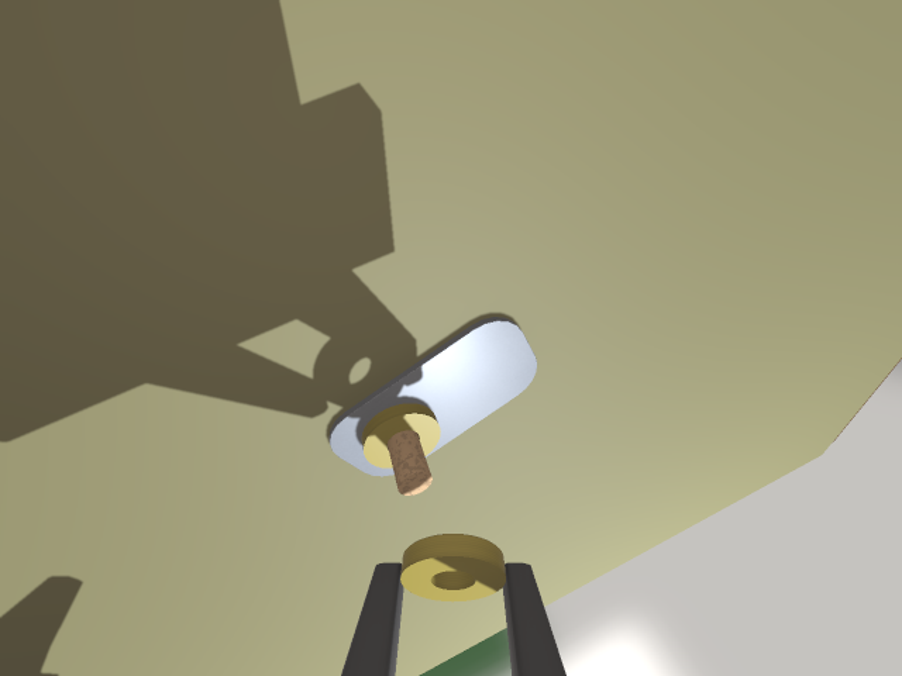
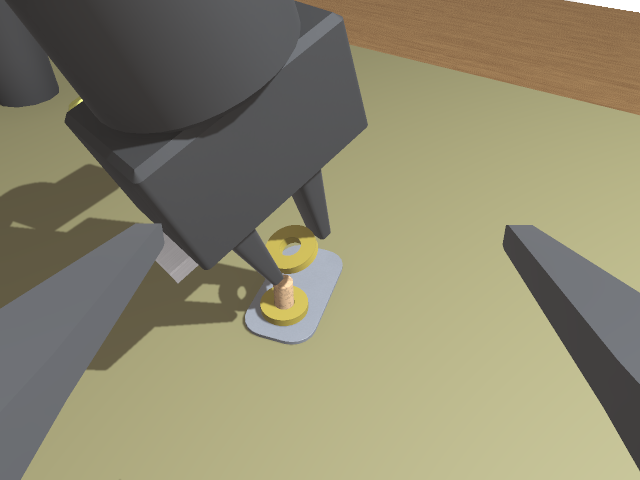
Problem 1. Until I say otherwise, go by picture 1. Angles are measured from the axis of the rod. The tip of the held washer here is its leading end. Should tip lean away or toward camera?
toward
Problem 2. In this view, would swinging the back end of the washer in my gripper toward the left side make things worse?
Yes
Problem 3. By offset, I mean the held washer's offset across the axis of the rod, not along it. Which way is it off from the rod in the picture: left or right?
Right
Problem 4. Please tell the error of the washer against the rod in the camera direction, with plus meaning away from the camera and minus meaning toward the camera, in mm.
+4.1 mm
